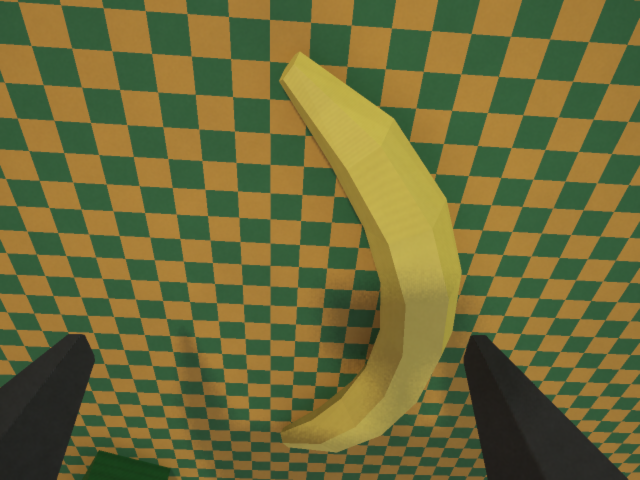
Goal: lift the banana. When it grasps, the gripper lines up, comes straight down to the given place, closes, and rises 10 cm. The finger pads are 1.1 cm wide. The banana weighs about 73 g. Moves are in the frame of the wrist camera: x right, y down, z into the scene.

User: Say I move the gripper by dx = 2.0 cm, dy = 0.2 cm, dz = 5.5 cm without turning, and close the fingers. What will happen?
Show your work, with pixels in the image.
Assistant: Open fingertips: (212, 318) and (473, 319)
Their height above the table: 0.6 cm
Way in: clear.
The fingers overlap it by 1.7 cm from their tips.
Width at the pads: 2.8 cm
Once gripped, the pads press on it about 5° from head-on.
Weight: about 73 g
Center of mass: (384, 327), 1.2 cm horizontally from the middle of where it's gripped
The pads can hold that.
Answer: It's held firmly, and lifts cleanly.
